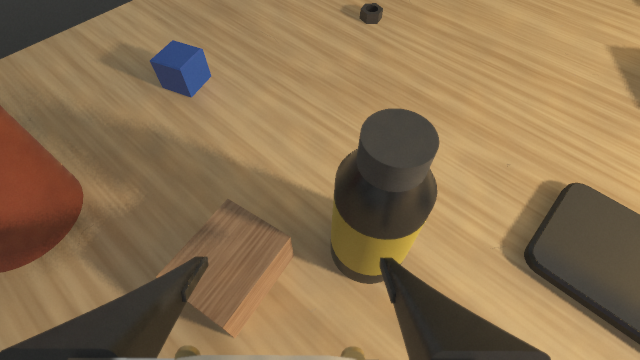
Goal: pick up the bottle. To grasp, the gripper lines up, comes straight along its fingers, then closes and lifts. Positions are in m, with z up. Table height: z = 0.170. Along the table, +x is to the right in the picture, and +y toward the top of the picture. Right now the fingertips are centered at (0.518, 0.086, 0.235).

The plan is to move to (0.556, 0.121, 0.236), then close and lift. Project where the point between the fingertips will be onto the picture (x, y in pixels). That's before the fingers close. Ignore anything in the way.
(383, 185)

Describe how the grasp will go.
It's held firmly, and lifts cleanly.

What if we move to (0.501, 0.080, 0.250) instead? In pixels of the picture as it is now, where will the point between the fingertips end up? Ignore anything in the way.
(241, 262)

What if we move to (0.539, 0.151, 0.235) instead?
(342, 136)

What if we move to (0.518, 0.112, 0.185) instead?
(301, 248)

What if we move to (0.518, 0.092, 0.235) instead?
(296, 248)

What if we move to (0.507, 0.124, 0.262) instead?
(266, 141)

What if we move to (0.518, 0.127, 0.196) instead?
(301, 215)

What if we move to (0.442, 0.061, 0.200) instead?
(122, 346)
